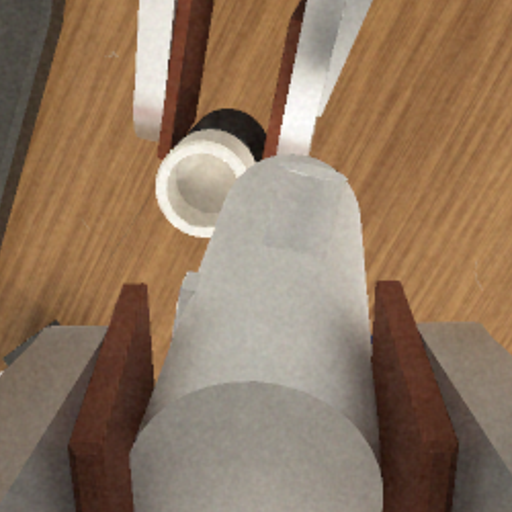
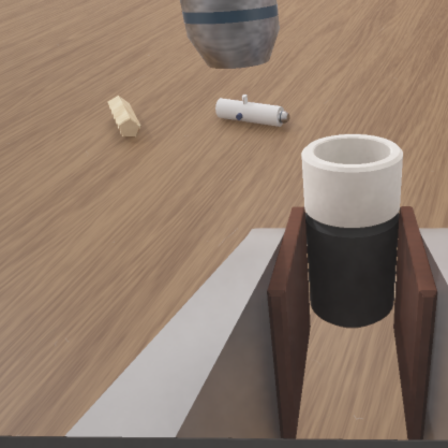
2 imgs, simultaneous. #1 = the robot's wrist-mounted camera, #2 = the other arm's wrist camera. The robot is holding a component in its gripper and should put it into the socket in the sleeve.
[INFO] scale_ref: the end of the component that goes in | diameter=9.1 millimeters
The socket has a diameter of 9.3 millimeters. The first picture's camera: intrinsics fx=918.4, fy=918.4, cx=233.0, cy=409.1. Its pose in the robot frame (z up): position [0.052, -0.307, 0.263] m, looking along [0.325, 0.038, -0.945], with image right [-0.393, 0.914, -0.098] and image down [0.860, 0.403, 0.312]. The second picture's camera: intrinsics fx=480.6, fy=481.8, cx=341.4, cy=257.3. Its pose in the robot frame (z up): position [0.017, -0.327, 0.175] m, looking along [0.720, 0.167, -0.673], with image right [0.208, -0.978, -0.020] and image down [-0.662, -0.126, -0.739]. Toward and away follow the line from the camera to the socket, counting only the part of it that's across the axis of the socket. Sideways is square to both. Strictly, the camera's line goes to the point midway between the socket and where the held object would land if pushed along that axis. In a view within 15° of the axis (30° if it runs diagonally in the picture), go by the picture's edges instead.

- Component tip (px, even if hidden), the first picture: (292, 207)
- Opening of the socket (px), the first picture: (202, 190)
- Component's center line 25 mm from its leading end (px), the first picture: (281, 287)
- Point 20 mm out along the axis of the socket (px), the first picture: (170, 239)
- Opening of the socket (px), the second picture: (352, 149)
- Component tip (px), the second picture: (238, 62)
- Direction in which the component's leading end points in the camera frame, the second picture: [0.05, 0.84, 0.53]
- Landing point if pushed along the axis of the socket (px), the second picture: (250, 160)
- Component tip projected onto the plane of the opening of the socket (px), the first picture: (299, 184)
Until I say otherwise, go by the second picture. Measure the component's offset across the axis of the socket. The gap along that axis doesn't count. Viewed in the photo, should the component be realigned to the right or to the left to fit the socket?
Right
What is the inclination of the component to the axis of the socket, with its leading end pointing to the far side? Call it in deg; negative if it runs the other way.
-0.5
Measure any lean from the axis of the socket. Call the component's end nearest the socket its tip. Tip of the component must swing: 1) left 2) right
1
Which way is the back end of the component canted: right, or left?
It's canted left.
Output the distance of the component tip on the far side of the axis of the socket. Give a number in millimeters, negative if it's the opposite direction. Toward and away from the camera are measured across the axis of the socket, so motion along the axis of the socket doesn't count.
-2.3
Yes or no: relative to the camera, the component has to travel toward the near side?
No
